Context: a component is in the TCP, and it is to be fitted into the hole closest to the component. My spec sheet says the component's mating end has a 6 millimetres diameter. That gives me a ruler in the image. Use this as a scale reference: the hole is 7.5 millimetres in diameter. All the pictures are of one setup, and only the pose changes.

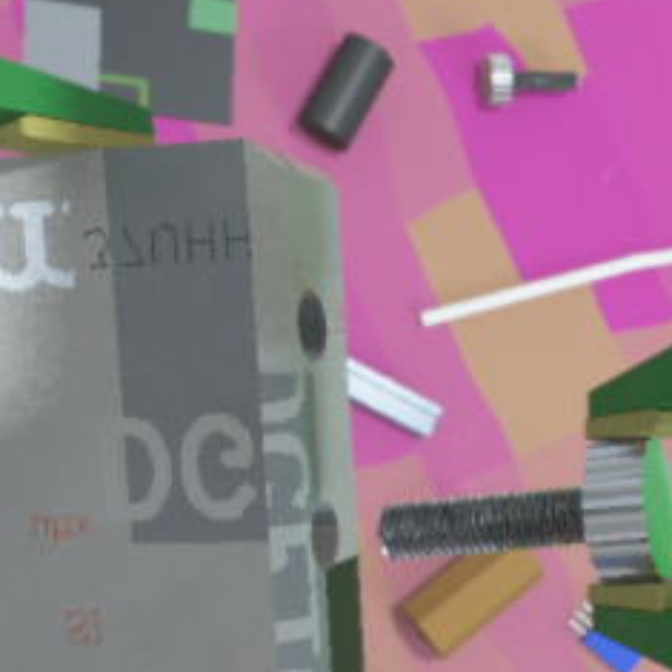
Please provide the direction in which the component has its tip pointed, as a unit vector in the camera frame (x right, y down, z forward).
[-0.96, 0.09, 0.27]

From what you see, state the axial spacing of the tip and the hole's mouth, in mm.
7.8

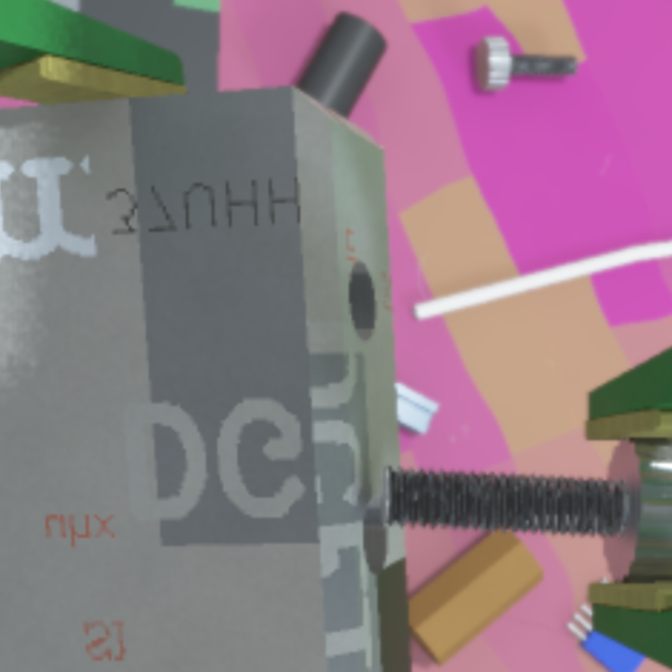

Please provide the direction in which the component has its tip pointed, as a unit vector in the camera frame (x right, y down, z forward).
[-0.97, -0.06, -0.24]

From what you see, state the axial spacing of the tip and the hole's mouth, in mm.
1.6

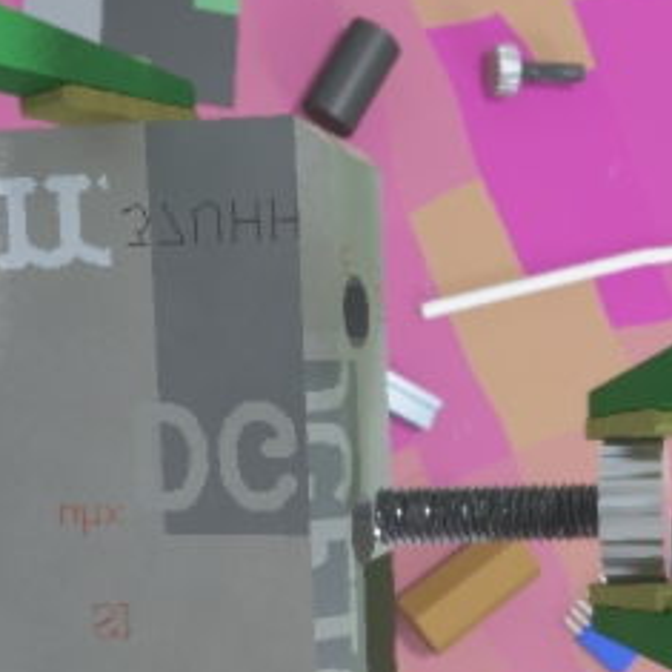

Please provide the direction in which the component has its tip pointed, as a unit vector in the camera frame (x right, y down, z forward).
[-0.99, 0.02, 0.13]

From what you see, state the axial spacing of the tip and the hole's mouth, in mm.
2.4

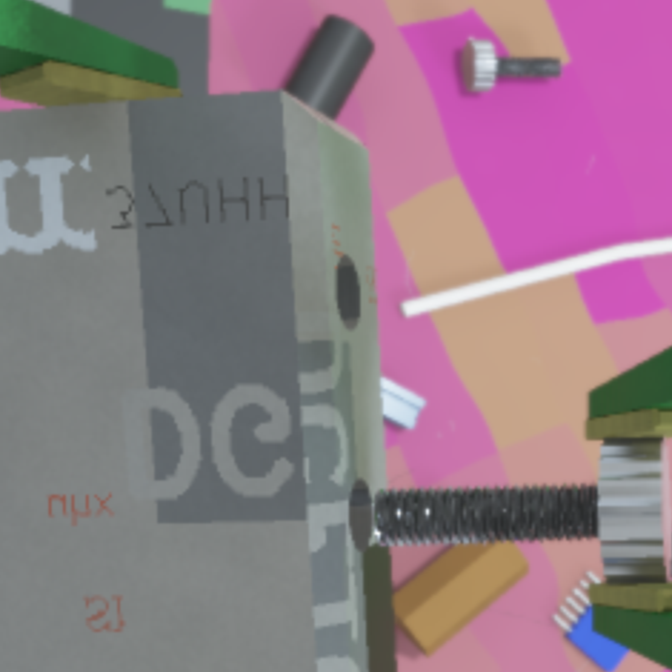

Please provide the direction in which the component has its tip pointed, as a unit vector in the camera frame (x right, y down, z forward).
[-0.99, 0.03, 0.13]

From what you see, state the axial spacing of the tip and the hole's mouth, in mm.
1.9

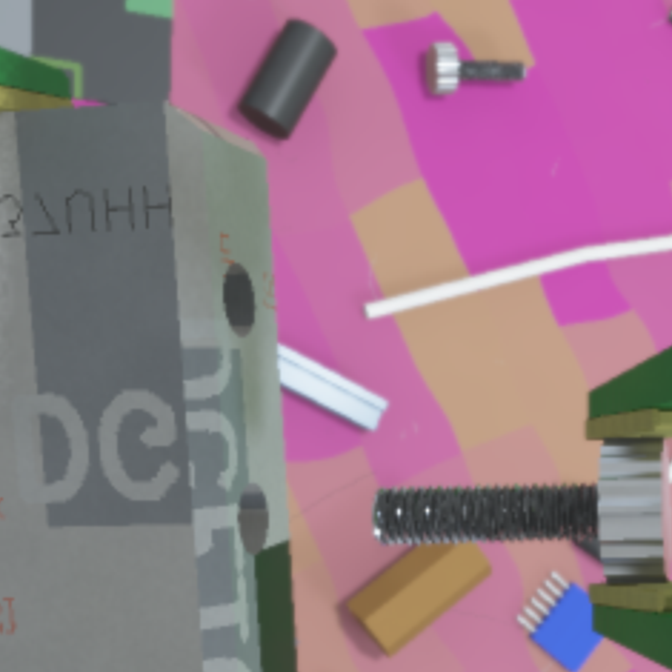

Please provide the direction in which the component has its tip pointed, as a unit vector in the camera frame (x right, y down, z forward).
[-0.99, 0.02, 0.13]

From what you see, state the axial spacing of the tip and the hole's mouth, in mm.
13.3

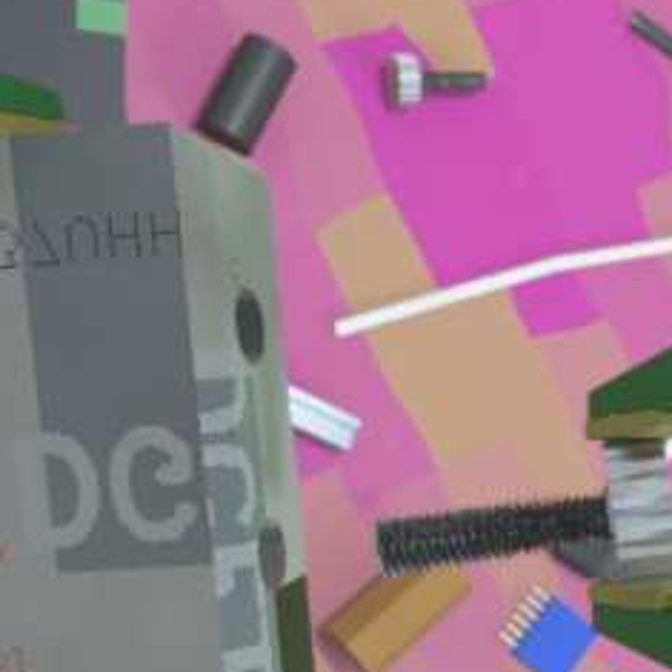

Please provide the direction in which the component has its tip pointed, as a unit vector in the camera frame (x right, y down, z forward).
[-0.99, 0.15, 0.00]

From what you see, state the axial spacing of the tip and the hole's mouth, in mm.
10.3

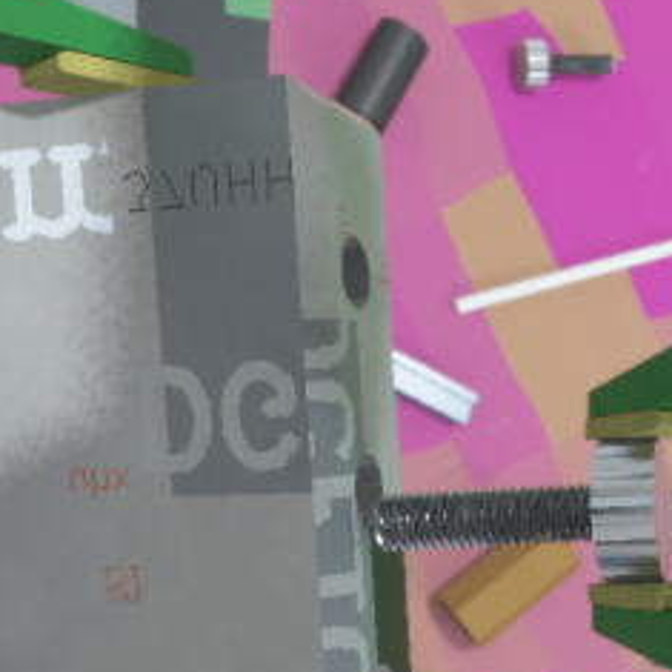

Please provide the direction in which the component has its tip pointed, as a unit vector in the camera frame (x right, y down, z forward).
[-0.98, 0.05, 0.20]

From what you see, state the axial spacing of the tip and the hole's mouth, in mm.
1.8

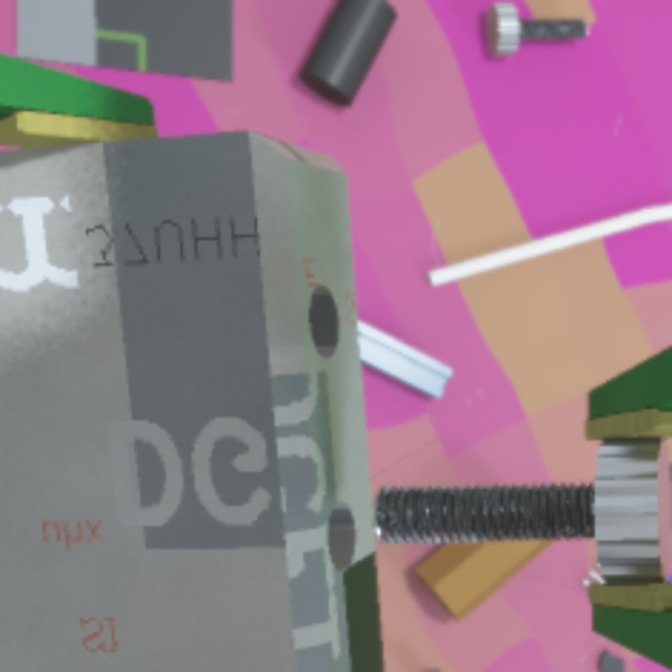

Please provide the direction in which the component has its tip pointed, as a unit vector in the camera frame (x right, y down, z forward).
[-0.99, 0.02, 0.17]

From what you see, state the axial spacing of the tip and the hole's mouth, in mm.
5.2
